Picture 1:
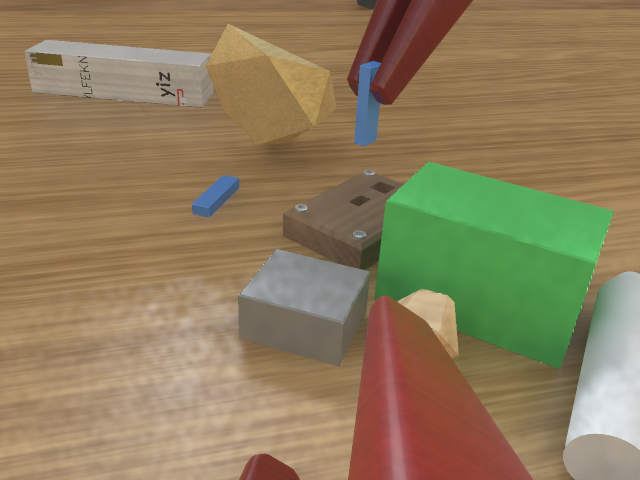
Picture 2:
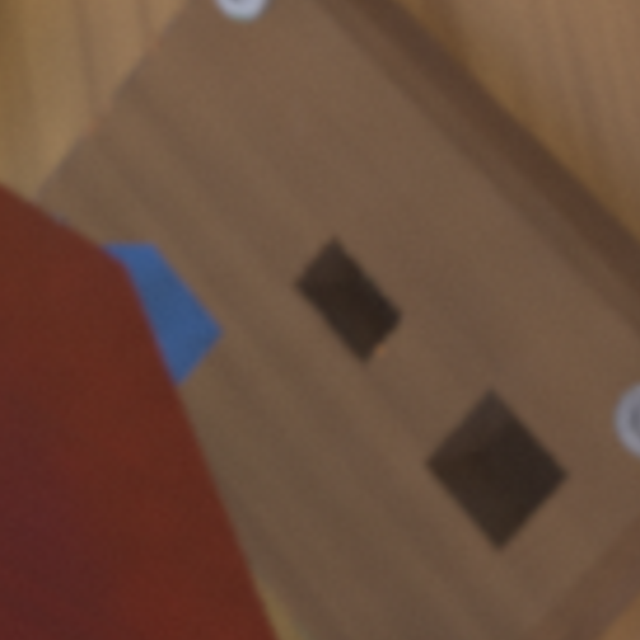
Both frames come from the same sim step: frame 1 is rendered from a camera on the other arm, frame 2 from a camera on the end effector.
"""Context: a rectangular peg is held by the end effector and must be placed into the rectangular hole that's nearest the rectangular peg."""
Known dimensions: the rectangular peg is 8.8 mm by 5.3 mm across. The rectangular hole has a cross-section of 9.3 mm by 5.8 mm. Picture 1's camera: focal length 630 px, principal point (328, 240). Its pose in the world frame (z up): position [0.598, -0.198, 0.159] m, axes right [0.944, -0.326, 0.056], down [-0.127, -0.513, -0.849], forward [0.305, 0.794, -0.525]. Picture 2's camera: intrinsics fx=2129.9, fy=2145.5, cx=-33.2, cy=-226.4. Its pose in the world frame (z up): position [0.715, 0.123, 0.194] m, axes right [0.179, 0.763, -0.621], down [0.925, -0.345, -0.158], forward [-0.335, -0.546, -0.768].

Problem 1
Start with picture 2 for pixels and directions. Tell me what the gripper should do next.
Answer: It's lined up and straight, so slide it straight in.
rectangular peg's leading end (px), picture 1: (365, 142)
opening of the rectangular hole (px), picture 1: (359, 200)
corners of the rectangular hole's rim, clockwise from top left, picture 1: (348, 201), (360, 194), (370, 199), (358, 206)
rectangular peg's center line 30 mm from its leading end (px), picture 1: (371, 73)
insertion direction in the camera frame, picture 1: [-0.06, 0.85, 0.53]
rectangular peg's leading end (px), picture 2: (169, 312)
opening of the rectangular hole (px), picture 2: (347, 300)
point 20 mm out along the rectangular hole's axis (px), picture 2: (224, 308)
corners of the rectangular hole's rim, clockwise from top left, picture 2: (332, 236), (404, 317), (362, 366), (292, 284)
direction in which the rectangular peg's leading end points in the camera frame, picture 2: [0.62, 0.16, 0.77]
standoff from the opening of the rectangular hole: 28.1 mm
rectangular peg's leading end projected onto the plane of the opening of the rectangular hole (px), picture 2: (348, 301)
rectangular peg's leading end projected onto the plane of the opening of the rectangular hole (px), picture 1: (359, 200)
